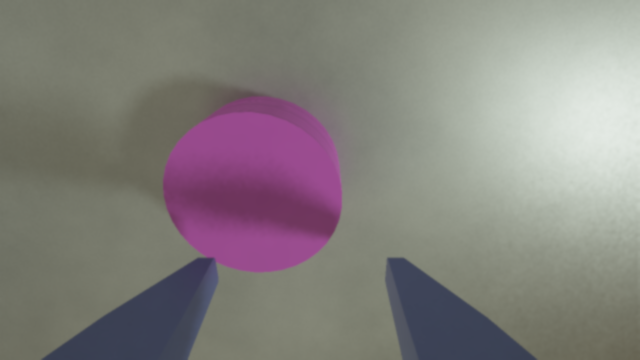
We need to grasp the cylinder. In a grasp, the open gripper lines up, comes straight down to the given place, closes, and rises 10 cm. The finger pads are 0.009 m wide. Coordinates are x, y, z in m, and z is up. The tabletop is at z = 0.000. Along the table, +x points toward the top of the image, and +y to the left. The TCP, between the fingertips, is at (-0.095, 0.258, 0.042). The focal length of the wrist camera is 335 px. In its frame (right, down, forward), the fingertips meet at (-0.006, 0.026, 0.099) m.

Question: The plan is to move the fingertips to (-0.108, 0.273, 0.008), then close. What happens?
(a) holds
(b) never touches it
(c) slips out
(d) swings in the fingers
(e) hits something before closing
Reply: c

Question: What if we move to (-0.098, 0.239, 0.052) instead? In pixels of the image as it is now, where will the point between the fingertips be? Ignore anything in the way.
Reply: (367, 303)

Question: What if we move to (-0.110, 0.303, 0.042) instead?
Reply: (161, 306)

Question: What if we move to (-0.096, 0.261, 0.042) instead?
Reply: (292, 273)
